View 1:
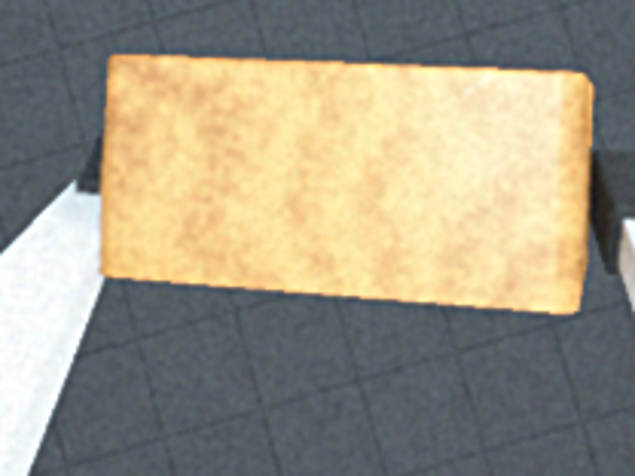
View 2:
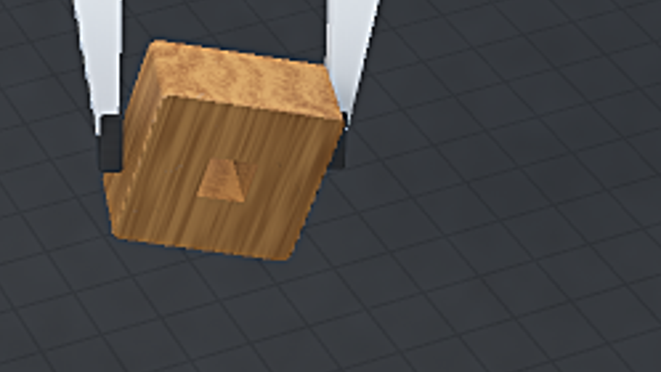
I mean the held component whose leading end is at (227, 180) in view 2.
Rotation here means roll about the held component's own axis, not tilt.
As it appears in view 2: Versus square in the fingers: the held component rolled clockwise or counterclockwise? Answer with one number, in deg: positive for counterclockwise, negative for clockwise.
-11
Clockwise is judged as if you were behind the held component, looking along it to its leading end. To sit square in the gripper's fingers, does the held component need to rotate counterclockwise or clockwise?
Clockwise
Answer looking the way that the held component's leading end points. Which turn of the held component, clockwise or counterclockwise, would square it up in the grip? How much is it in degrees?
11° clockwise
